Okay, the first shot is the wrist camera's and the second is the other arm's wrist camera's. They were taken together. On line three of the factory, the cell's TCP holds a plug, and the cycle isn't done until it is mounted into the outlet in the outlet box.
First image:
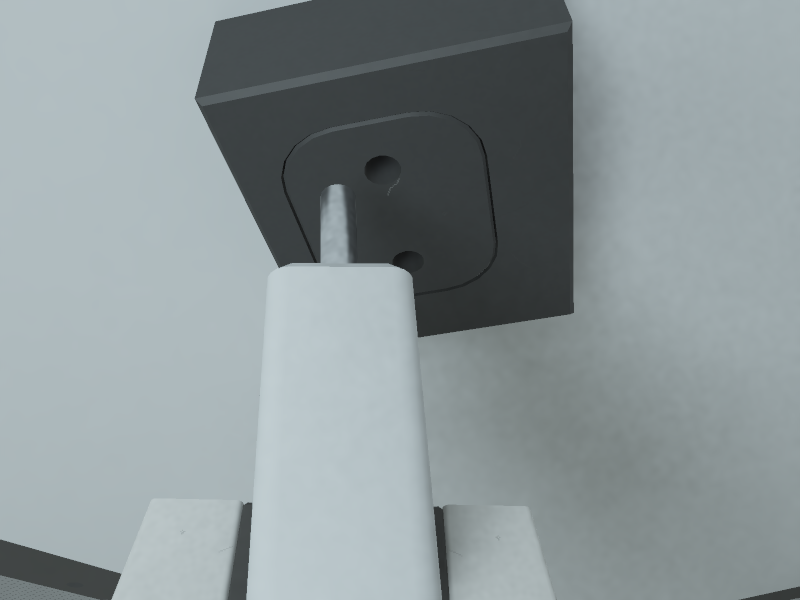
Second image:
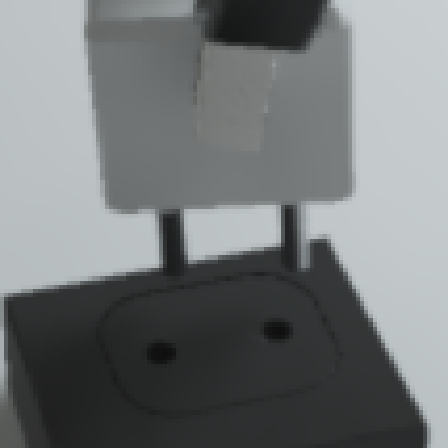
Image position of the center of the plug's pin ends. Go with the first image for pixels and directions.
(337, 243)
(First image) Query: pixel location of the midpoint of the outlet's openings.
(396, 219)
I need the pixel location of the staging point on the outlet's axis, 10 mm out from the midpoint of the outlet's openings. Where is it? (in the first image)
(399, 268)
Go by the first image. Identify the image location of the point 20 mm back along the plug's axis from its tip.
(338, 370)
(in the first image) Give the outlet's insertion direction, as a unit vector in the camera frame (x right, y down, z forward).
[-0.04, -0.76, 0.65]
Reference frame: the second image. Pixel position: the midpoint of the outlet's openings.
(218, 341)
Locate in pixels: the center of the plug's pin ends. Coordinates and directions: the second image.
(235, 267)
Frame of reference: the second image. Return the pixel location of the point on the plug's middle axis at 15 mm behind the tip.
(230, 195)
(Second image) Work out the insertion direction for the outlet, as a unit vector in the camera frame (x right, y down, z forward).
[-0.03, 0.78, 0.63]
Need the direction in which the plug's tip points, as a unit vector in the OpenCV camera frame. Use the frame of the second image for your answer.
[0.04, 0.76, 0.65]
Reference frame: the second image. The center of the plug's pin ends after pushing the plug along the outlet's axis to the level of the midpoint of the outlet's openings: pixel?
(233, 304)
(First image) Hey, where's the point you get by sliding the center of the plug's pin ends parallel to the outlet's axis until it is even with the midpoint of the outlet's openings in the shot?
(338, 204)
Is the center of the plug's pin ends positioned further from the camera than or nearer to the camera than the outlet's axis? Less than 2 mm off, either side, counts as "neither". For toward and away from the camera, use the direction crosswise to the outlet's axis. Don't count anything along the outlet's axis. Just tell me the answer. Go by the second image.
Further
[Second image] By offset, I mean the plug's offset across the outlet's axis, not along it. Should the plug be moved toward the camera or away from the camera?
toward the camera
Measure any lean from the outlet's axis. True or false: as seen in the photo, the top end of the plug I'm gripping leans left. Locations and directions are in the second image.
True
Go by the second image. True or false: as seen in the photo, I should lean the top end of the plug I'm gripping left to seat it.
False
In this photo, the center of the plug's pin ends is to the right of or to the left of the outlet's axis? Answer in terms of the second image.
Right
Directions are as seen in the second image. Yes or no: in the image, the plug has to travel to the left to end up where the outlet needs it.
Yes
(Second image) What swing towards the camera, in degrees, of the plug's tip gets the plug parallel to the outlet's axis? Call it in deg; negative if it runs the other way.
+1.7
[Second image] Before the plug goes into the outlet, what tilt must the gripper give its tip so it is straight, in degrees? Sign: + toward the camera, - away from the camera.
+1.7°
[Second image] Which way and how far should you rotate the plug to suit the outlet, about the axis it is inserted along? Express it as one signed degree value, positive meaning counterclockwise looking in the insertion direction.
+15.9°
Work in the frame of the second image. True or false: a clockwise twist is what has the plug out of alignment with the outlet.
True
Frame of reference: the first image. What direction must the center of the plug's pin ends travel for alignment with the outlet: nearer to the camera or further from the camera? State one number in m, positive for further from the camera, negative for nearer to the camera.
+0.003
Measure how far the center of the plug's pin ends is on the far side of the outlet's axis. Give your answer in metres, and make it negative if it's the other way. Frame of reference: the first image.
-0.003
